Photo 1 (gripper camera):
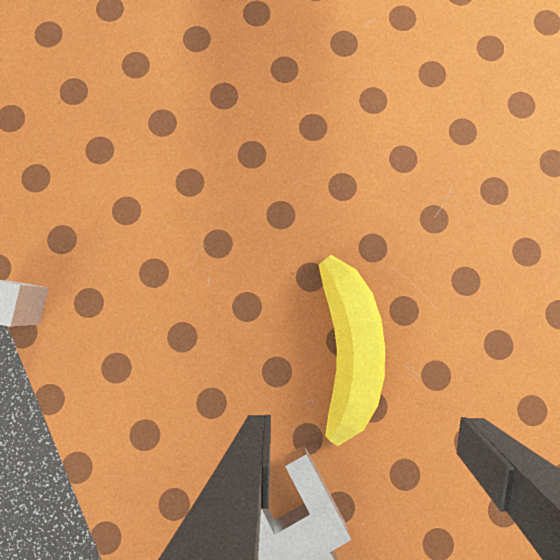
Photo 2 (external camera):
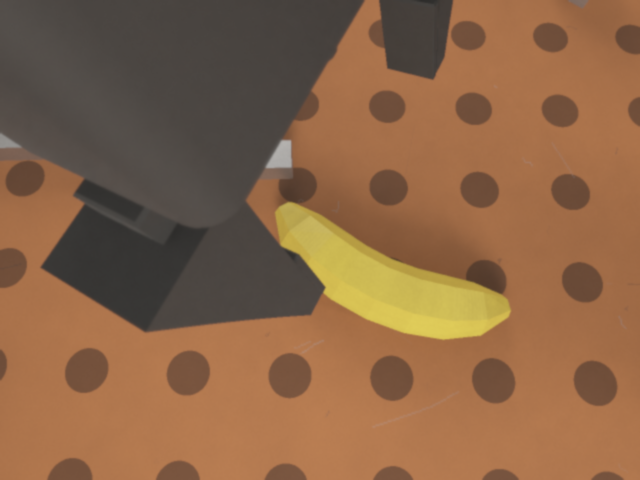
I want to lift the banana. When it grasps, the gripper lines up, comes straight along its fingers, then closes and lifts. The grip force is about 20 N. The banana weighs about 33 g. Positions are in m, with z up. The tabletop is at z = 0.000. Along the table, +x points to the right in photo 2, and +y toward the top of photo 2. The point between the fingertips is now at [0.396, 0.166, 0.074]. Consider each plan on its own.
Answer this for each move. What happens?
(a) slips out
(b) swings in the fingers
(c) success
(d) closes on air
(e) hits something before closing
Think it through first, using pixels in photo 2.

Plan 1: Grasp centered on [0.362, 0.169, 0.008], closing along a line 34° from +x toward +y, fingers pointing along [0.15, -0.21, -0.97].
Open fingertips: [194, 269] and [327, 184]
Their height above the table: 0.008 m
Way in: clear.
The fingers overlap it by 0.005 m from their tips.
They meet a corner or a slope.
That's too steep for friction to hold.
Answer: a

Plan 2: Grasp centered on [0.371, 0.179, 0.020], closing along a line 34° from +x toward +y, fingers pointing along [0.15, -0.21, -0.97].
Open fingertips: [212, 238] and [351, 150]
Their height above the table: 0.020 m
Way in: clear.
Between the pads: nothing. They close 0.007 m short of it.
Answer: d

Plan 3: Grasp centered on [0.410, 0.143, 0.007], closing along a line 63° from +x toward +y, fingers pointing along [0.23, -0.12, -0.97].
Open fingertips: [343, 363] and [413, 220]
Their height above the table: 0.007 m
Way in: clear.
The fingers overlap it by 0.018 m from their tips.
Width at the pads: 0.026 m
Once gripped, the pads press on it head-on.
Weight: about 33 g
Center of mass: [381, 280]
The pads can hold that.
Answer: c

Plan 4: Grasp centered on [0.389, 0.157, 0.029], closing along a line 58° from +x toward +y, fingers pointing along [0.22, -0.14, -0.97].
Open fingertips: [279, 317] and [374, 170]
Their height above the table: 0.029 m
Way in: clear.
Between the pads: nothing. They close 0.006 m short of it.
Answer: d

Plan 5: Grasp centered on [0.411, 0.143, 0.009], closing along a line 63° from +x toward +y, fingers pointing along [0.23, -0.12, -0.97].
Open fingertips: [345, 362] and [415, 217]
Their height above the table: 0.009 m
Way in: clear.
The fingers overlap it by 0.016 m from their tips.
Width at the pads: 0.026 m
Once gripped, the pads press on it about 10° from head-on.
Weight: about 33 g
Center of mass: [381, 280]
The pads can hold that.
Answer: c
